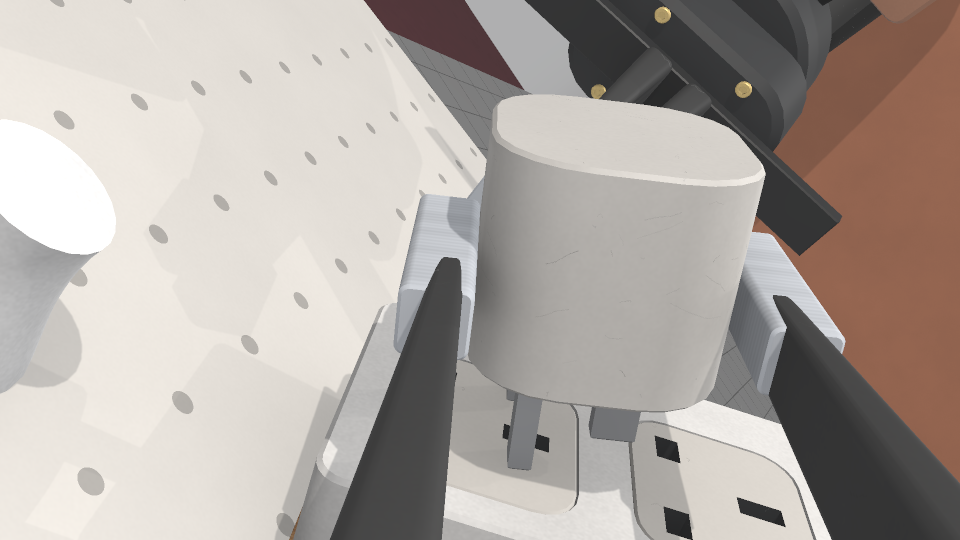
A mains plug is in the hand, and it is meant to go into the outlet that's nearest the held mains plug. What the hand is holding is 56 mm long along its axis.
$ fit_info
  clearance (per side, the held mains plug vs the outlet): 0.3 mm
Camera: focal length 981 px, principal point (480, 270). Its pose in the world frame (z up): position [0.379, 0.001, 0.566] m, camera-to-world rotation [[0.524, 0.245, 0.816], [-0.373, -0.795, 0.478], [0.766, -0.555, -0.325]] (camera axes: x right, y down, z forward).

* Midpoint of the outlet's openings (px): (486, 425)
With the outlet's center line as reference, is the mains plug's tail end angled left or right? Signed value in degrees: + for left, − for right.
11
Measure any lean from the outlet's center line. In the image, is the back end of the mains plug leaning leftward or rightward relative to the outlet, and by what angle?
Leftward, 11°
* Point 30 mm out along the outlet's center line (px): (539, 281)
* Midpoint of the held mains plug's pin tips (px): (569, 431)
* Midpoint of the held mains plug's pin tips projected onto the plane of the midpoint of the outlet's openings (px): (564, 442)
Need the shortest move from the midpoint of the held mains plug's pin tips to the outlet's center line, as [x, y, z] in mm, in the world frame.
[-10.6, 6.8, -8.1]
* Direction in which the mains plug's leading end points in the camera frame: [-0.12, 0.91, 0.39]
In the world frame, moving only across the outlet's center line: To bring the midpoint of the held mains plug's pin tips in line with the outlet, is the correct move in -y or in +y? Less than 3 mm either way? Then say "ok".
+y
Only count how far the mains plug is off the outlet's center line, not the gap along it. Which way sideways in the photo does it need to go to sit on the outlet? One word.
left
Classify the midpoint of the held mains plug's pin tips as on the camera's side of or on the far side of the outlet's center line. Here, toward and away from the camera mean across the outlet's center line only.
Far side
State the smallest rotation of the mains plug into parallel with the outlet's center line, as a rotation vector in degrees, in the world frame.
[8, 7, 1]
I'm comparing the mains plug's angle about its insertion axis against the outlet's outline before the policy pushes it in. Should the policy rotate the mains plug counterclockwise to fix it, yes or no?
No.
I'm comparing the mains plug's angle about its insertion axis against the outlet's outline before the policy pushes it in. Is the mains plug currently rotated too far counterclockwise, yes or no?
Yes.
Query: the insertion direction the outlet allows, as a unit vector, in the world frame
[0.39, -0.38, -0.84]
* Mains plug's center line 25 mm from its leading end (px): (592, 307)
